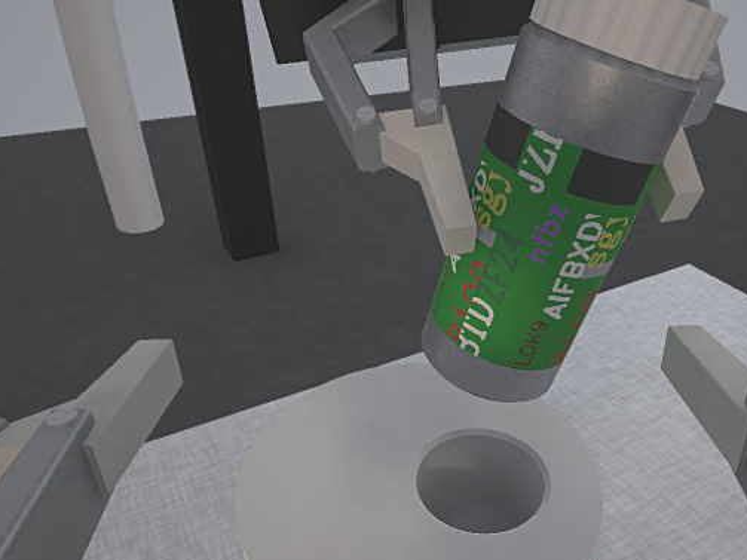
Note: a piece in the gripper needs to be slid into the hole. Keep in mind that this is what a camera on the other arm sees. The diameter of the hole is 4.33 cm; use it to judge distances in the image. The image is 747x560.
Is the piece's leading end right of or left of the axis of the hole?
left

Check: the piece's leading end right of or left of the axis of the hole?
left

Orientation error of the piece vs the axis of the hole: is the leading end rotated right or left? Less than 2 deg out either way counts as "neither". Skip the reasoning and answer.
left

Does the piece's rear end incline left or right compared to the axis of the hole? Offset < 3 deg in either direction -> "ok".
right

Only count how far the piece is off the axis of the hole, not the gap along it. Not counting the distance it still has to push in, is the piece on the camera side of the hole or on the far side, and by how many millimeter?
On the far side, 5 mm.

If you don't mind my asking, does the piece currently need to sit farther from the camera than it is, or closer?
closer

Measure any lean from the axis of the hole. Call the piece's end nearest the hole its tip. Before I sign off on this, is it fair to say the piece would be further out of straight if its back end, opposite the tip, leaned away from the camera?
Yes

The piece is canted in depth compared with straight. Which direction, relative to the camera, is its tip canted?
Toward the camera
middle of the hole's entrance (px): (480,476)
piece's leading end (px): (485,361)
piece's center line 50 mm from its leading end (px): (549,205)
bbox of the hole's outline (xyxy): [415, 431, 545, 530]
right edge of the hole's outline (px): (545,483)
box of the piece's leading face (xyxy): [425, 325, 543, 402]
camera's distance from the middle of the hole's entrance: 20.6 cm
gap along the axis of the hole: 44 mm
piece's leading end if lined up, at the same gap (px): (490,371)
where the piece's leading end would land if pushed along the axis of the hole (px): (476,465)
